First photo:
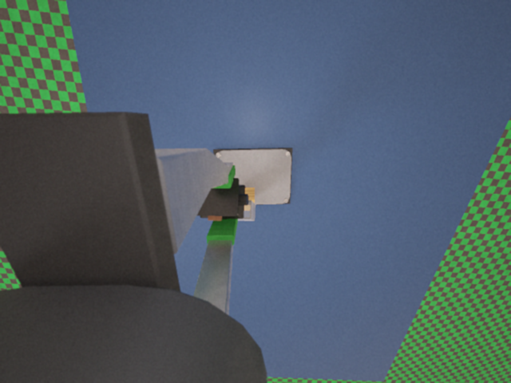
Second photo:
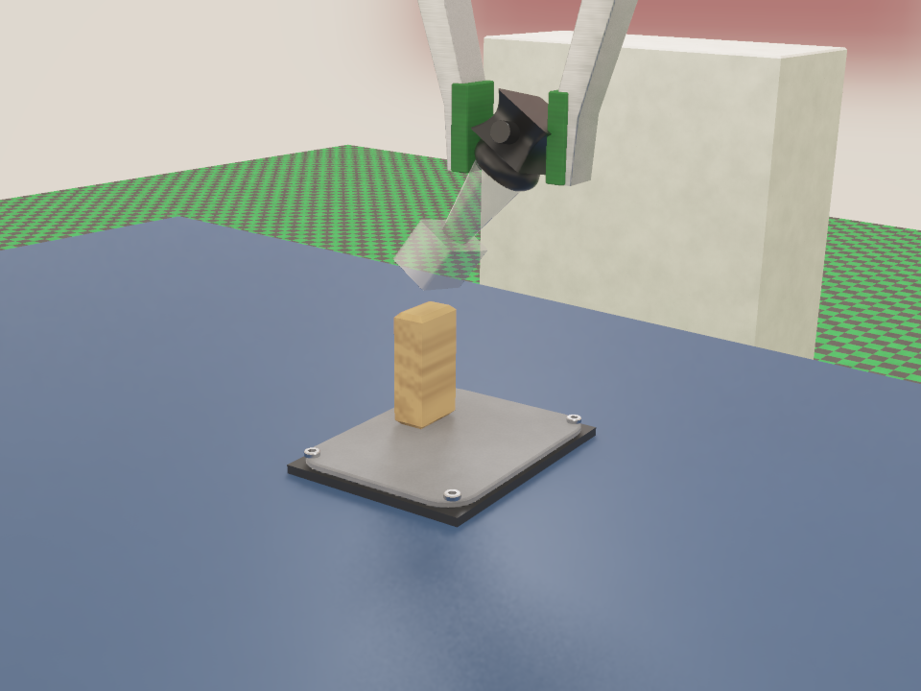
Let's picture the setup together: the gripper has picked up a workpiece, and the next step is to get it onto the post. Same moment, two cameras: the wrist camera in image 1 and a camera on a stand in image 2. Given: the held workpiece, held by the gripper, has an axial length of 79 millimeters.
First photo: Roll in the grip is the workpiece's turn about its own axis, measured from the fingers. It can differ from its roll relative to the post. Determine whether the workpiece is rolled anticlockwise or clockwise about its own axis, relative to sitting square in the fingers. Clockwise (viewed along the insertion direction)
anticlockwise
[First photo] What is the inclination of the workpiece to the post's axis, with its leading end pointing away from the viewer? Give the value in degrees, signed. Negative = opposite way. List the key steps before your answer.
Leading end at (242, 211)
50 mm back along its center line: (227, 203)
If it were straight, that would be at (238, 238)
The difference has a component of 27.4 px toward the viewer
At about 1.08 px/mm, that's 27.4 / 1.08 = 25.4 mm
Its tail end leans asin(25.4 / 50) = 31° that way, so its leading end points away from the viewer
Final answer: 31
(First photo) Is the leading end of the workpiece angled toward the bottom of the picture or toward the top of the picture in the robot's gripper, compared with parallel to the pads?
down
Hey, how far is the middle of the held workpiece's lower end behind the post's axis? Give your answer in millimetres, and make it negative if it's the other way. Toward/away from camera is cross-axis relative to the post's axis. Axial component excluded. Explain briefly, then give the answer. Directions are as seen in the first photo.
The first photo: leading end at (242, 211), post at (244, 205)
The second photo: leading end at (426, 273), post at (425, 308)
Let g be the gap along the axis, d the offset away from the first photo's camera, and s the offset to the right in the first photo
s ≈ -1.9 mm
In the first photo it looks 6.6 mm out along the axis: 0.4 g + 0.91 d + 0.01 s = 6.6
In the second photo it looks 13.8 mm out along the axis: 0.96 g + 0.2 d - 0.2 s = 13.8
Solving: g = 13.7 mm, d = 1.2 mm
Final answer: 1.2
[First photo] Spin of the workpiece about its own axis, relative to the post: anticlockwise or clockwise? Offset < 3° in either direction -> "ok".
ok
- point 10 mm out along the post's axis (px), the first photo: (244, 209)
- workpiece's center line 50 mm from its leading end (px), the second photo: (499, 174)
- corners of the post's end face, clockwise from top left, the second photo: (401, 312), (429, 301), (449, 305), (421, 316)
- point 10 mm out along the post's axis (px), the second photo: (425, 284)
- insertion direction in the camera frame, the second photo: [-0.01, 0.95, 0.31]
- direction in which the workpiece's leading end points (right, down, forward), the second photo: [-0.56, 0.73, 0.40]
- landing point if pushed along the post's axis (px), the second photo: (426, 307)
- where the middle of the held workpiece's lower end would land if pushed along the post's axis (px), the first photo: (242, 206)
